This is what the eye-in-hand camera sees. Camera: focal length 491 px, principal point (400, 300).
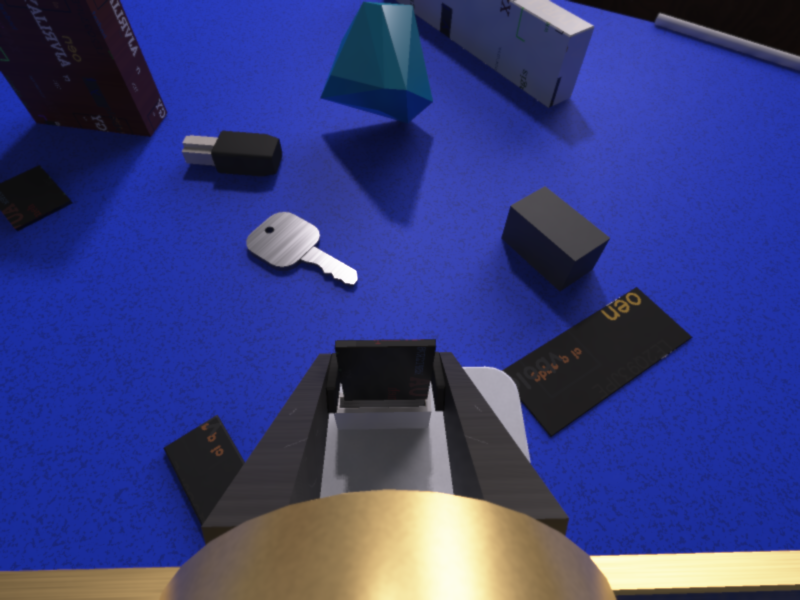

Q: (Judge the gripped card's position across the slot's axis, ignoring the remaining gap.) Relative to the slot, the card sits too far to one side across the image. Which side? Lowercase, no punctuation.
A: right

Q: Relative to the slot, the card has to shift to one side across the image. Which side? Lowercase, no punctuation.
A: left

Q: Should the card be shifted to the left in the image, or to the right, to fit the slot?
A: It should be shifted to the left.

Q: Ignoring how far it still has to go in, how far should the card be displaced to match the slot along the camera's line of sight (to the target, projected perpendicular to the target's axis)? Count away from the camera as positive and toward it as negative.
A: -1 mm
